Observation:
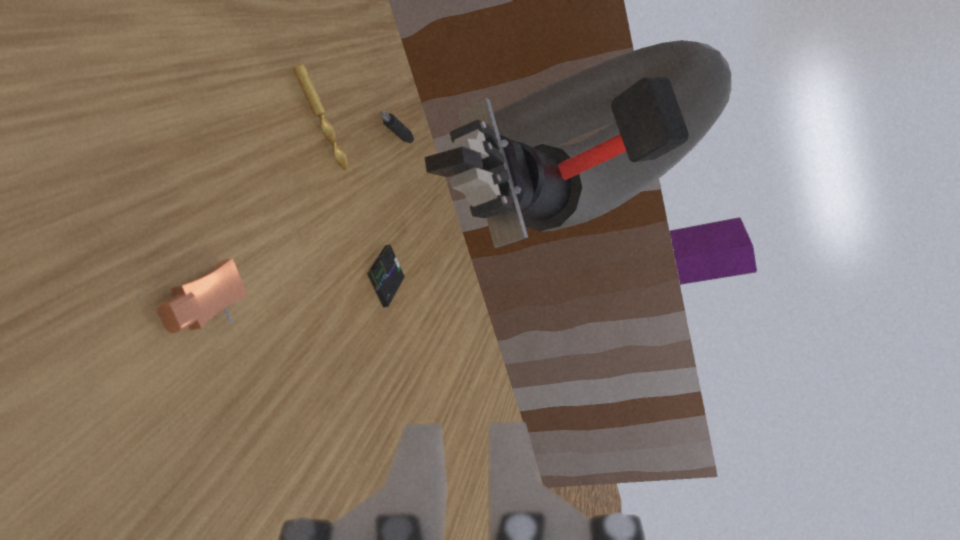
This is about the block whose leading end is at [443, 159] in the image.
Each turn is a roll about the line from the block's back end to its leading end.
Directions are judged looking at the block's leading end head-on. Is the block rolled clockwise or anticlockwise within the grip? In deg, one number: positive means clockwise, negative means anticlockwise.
7.5

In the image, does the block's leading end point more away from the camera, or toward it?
toward

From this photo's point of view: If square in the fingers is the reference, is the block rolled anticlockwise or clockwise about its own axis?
clockwise

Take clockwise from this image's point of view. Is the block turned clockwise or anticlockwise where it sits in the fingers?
clockwise

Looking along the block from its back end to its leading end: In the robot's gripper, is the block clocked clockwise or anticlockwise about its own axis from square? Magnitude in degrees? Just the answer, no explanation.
anticlockwise, 7.5 deg
